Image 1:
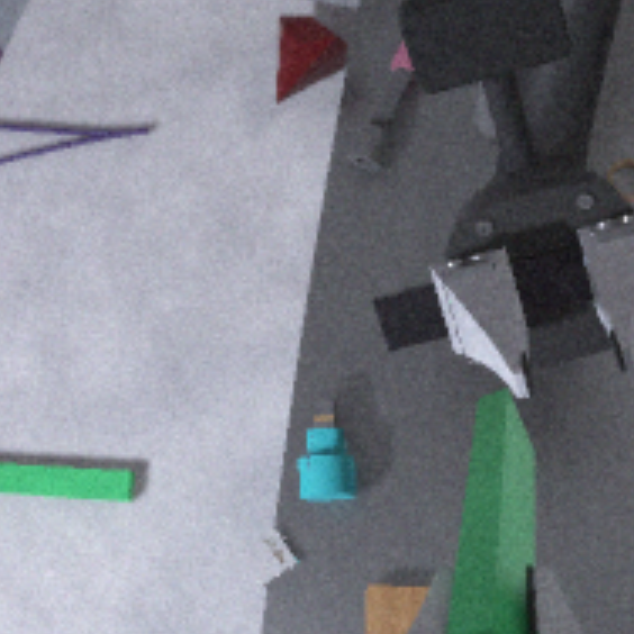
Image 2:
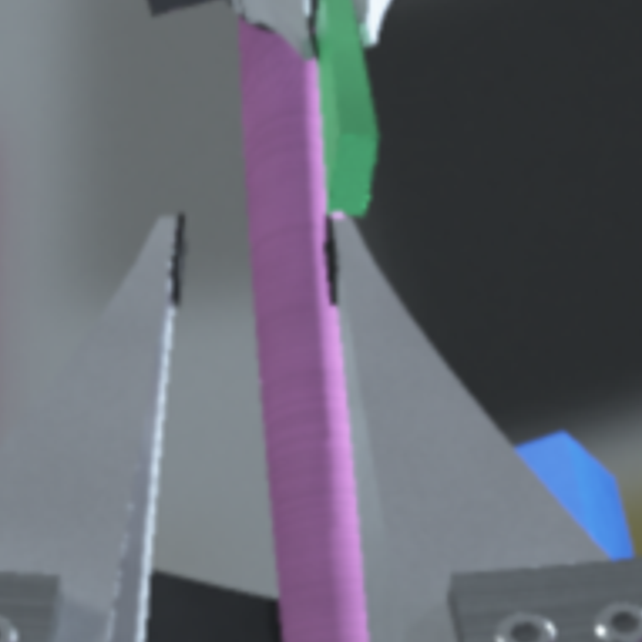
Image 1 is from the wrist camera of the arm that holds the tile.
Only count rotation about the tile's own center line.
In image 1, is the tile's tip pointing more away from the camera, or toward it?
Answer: away
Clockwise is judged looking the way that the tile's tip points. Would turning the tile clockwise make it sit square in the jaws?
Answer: yes
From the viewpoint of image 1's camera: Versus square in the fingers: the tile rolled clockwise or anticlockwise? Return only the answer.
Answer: anticlockwise
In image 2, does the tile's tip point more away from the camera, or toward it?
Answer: toward
